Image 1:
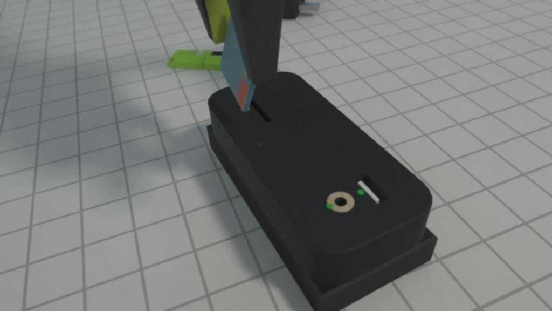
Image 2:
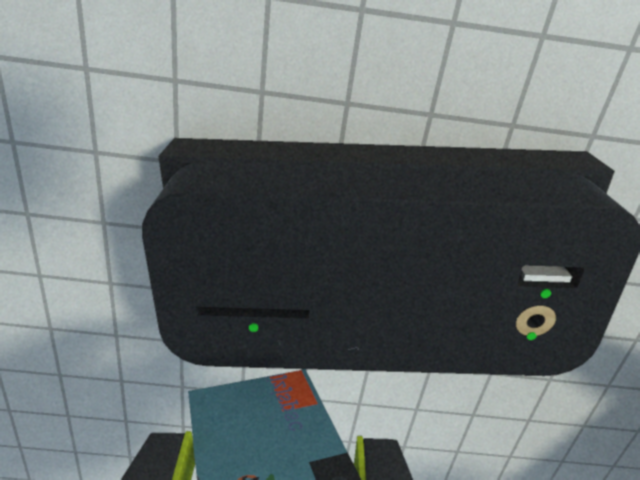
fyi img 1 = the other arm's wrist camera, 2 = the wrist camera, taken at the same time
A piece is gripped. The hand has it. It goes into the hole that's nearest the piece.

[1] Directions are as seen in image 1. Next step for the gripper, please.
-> Swing the piece's tail end 17° left and 14° to the far side, pivoting on its leading end. Move the piece 8.4 mm right and 3.4 mm to the far side. Then push it straight in.
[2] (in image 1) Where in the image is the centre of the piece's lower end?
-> [233, 89]
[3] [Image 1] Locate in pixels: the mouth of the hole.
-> [256, 106]
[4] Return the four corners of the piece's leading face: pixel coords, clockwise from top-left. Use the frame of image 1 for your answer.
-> [219, 68], [224, 67], [247, 111], [242, 112]
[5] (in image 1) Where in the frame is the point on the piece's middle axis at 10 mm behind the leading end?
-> [237, 69]
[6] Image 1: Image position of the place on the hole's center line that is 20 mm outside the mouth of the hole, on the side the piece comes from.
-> [251, 62]
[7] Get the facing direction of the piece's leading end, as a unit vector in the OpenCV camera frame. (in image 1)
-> [-0.26, 0.59, 0.77]
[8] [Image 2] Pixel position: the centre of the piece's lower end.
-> [248, 383]
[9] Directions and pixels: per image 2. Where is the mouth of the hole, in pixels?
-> [252, 312]
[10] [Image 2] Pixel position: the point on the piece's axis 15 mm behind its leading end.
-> [263, 433]
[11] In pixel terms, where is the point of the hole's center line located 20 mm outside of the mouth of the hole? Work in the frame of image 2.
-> [238, 383]
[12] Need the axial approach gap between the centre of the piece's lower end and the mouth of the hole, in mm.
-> 11.6 mm
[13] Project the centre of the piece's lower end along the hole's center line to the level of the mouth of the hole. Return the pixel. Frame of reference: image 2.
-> [256, 344]
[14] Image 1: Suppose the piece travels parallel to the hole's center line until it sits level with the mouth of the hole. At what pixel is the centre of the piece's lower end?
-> [236, 113]
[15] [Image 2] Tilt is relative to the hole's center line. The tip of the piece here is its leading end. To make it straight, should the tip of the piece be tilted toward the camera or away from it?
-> The tip should be tilted 15° toward the camera.
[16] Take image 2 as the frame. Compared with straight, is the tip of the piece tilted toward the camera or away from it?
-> The tip is tilted 15° away from the camera.
